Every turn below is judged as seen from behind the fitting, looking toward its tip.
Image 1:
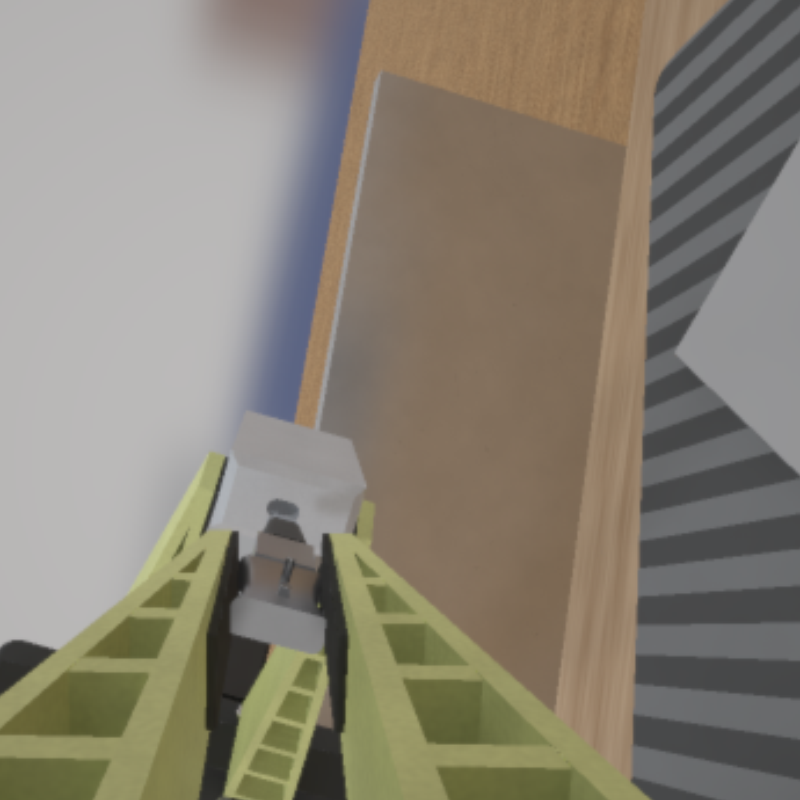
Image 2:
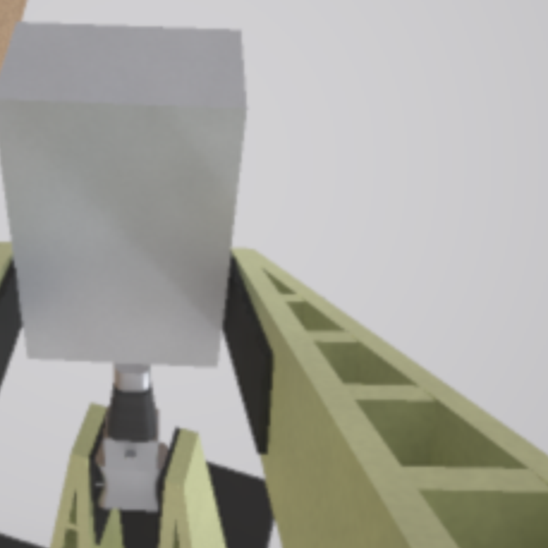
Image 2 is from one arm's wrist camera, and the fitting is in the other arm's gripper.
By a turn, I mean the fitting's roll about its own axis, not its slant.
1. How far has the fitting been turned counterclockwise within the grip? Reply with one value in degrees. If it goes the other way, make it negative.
-14
